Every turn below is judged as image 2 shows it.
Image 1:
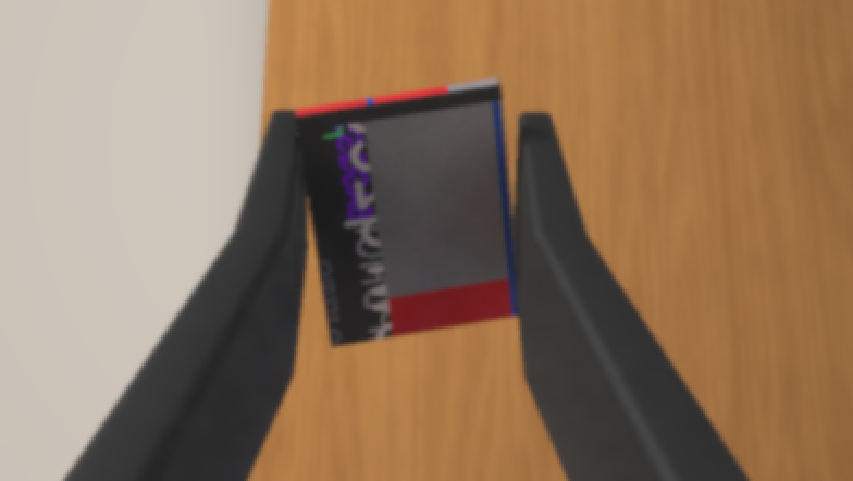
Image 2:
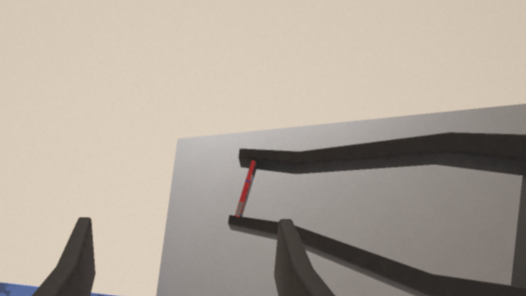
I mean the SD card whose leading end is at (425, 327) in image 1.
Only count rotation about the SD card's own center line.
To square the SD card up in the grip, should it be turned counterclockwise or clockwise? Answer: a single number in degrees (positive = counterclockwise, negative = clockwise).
+8
